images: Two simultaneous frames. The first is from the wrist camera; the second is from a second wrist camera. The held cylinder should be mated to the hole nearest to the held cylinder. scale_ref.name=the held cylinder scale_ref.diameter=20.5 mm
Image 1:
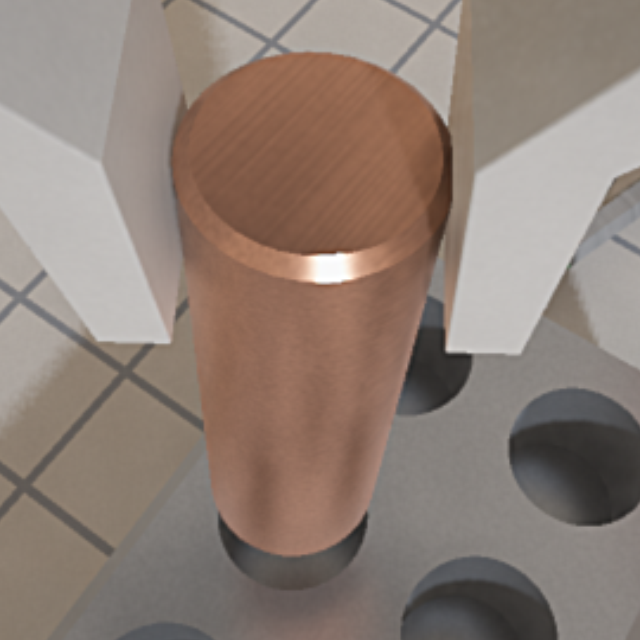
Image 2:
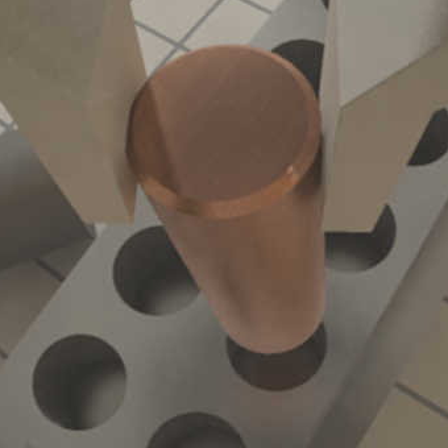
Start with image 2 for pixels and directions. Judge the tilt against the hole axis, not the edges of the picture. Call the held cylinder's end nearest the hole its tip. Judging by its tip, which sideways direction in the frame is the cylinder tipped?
Right
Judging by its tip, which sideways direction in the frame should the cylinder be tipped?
Left
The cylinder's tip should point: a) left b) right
a
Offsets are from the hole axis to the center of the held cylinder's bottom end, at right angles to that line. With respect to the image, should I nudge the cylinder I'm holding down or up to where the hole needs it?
down
